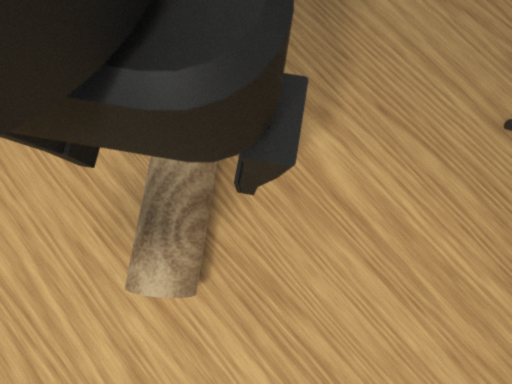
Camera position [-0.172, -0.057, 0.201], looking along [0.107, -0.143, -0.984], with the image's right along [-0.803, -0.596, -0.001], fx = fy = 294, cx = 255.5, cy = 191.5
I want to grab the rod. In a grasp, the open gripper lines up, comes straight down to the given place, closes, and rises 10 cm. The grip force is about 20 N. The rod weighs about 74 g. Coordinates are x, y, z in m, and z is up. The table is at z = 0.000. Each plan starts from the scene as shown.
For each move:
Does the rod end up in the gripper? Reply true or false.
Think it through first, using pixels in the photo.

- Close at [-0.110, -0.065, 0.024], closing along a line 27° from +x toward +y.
Open fingertips: [122, 163] and [242, 184]
Their height above the table: 0.024 m
Way in: clear.
The fingers overlap it by 0.017 m from their tips.
Width at the pads: 0.039 m
Once gripped, the pads press on it about 15° from head-on.
Weight: about 74 g
Center of mass: [175, 210], 0.023 m horizontally from the middle of where it's gripped
The pads can hold that.
Answer: true

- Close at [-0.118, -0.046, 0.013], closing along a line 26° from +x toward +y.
Open fingertips: [120, 197] and [236, 220]
Their height above the table: 0.013 m
Way in: clear.
The fingers overlap it by 0.027 m from their tips.
Width at the pads: 0.041 m
Once gripped, the pads press on it head-on.
Weight: about 74 g
Center of mass: [175, 210], 0.002 m horizontally from the middle of where it's gripped
The pads can hold that.
Answer: true

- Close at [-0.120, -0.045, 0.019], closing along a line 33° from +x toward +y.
Open fingertips: [115, 207] and [237, 214]
Their height above the table: 0.019 m
Way in: clear.
The fingers overlap it by 0.022 m from their tips.
Width at the pads: 0.041 m
Once gripped, the pads press on it head-on.
Weight: about 74 g
Center of mass: [175, 210], 0.000 m horizontally from the middle of where it's gripped
The pads can hold that.
Answer: true

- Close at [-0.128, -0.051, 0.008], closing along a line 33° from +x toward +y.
Open fingertips: [139, 209] and [253, 216]
Their height above the table: 0.008 m
Way in: clear.
The fingers overlap it by 0.033 m from their tips.
Width at the pads: 0.040 m
Once gripped, the pads press on it head-on.
Weight: about 74 g
Center of mass: [175, 210], 0.001 m horizontally from the middle of where it's gripped
The pads can hold that.
Answer: true

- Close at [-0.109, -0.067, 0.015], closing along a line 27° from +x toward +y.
Open fingertips: [130, 165] and [244, 183]
Their height above the table: 0.015 m
Way in: clear.
The fingers overlap it by 0.026 m from their tips.
Width at the pads: 0.040 m
Once gripped, the pads press on it head-on.
Weight: about 74 g
Center of mass: [175, 210], 0.025 m horizontally from the middle of where it's gripped
The pads can hold that.
Answer: true

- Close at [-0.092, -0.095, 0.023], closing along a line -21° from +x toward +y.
Open fingertips: [162, 75] and [221, 169]
Their height above the table: 0.023 m
Way in: a finger hits the rod at [205, 175].
Answer: false

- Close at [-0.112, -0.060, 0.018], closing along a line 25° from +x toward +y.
Open fingertips: [125, 173] and [241, 196]
Their height above the table: 0.018 m
Way in: clear.
The fingers overlap it by 0.023 m from their tips.
Width at the pads: 0.041 m
Once gripped, the pads press on it head-on.
Weight: about 74 g
Center of mass: [175, 210], 0.017 m horizontally from the middle of where it's gripped
The pads can hold that.
Answer: true
